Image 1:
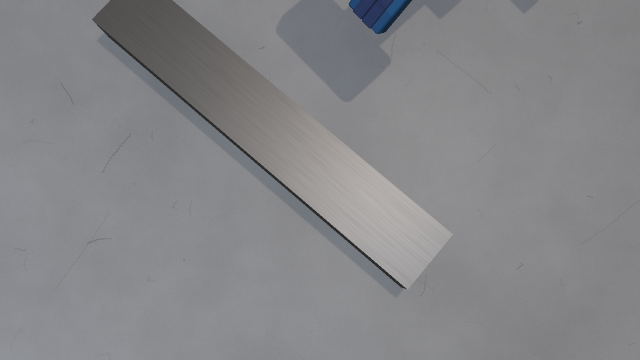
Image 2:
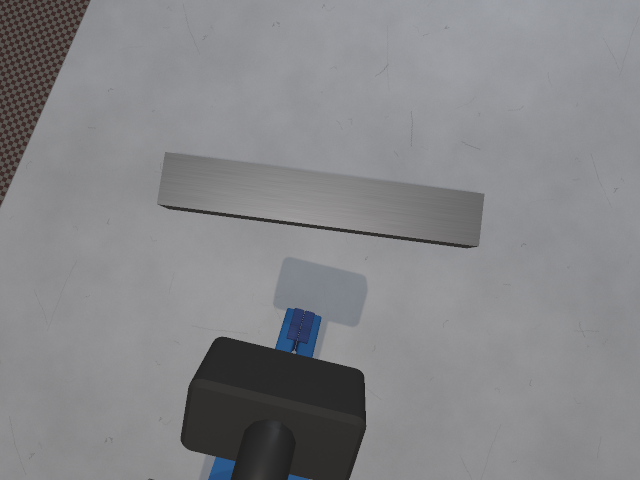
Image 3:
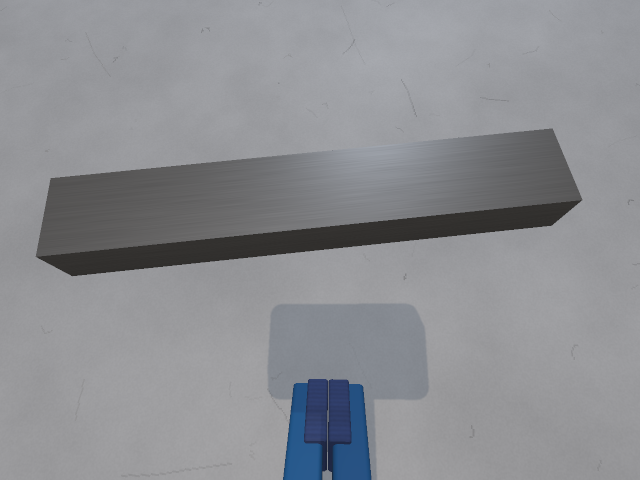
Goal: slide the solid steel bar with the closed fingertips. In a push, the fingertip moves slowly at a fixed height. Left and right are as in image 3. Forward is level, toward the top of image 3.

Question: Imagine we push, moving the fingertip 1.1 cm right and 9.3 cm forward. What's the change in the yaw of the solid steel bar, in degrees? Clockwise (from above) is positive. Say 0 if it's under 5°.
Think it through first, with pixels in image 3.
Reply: The push goes from [328, 393] to [353, 150].
In image 3, it goes mostly up.
The center of mass is at [310, 202]. Projected to the push's height, it's at [309, 194].
The push's line passes right of the center of mass.
Pushing up, right of the center of mass, turns it counterclockwise.
Answer: -20
